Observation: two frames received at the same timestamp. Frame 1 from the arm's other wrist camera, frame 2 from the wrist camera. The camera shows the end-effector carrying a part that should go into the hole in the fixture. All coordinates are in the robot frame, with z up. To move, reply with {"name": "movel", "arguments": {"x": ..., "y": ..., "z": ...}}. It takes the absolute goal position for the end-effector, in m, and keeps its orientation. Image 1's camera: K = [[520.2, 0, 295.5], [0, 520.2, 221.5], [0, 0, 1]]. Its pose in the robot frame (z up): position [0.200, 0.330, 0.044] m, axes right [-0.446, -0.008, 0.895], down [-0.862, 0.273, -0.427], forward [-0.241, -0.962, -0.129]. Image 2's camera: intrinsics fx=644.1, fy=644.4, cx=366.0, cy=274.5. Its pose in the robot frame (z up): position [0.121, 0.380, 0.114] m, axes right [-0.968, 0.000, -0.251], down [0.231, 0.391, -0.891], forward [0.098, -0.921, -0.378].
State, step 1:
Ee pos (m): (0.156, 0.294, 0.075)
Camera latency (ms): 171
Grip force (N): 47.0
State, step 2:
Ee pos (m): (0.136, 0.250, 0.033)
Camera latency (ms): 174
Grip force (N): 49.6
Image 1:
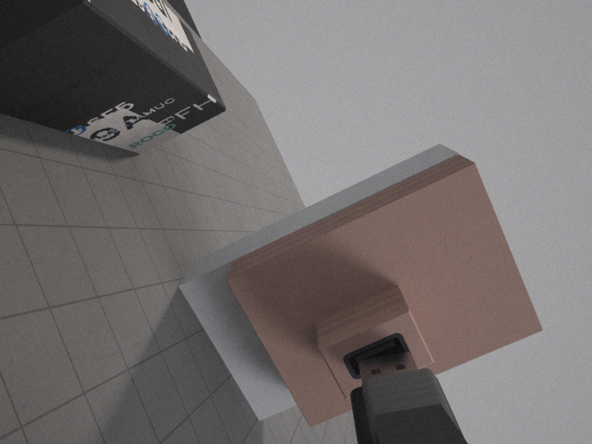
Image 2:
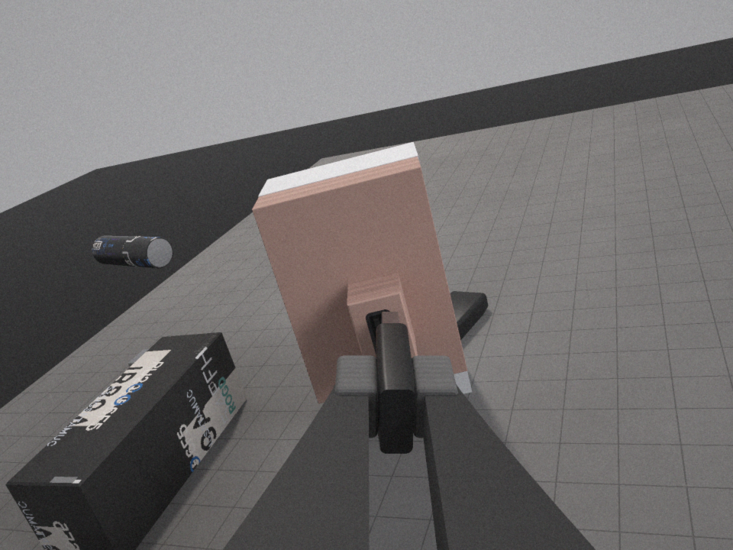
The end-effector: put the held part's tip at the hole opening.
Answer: {"name": "movel", "arguments": {"x": 0.138, "y": 0.249, "z": 0.032}}

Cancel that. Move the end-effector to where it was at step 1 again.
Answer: {"name": "movel", "arguments": {"x": 0.156, "y": 0.294, "z": 0.075}}

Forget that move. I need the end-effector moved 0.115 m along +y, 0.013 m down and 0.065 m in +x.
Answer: {"name": "movel", "arguments": {"x": 0.201, "y": 0.365, "z": 0.020}}
